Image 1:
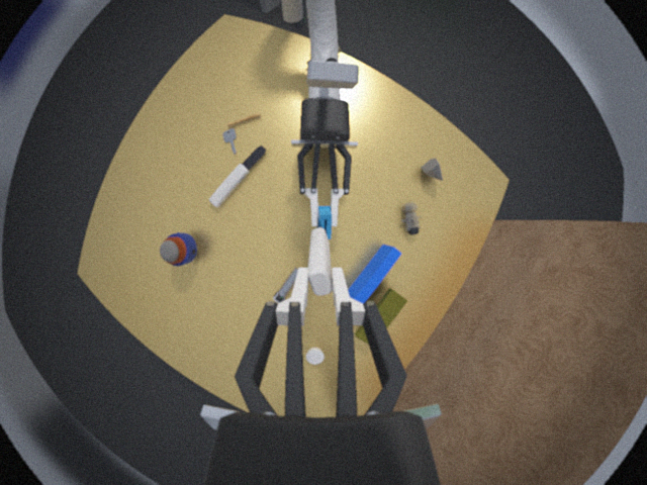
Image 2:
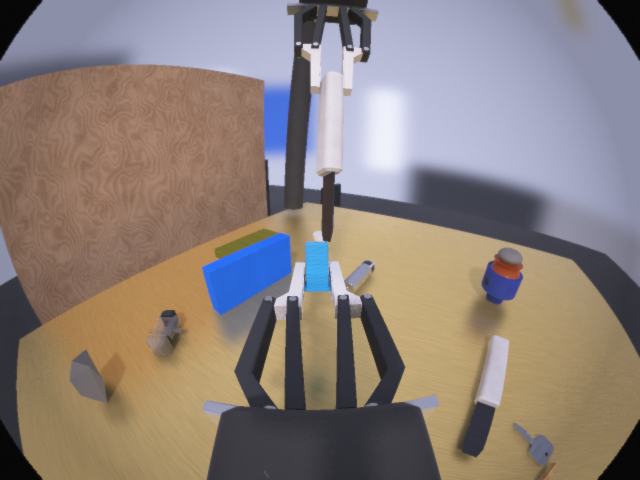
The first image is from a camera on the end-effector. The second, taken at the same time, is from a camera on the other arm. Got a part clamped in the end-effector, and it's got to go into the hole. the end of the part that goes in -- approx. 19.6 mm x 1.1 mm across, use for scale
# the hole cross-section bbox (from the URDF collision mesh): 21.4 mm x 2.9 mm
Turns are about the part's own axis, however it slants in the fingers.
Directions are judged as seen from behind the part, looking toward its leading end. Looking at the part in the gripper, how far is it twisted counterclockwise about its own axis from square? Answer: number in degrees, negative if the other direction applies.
18.5
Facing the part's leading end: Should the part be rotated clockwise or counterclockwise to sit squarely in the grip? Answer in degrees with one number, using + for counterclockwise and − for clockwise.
18.5
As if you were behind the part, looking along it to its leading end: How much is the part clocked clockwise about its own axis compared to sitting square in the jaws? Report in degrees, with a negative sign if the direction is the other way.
-18.5
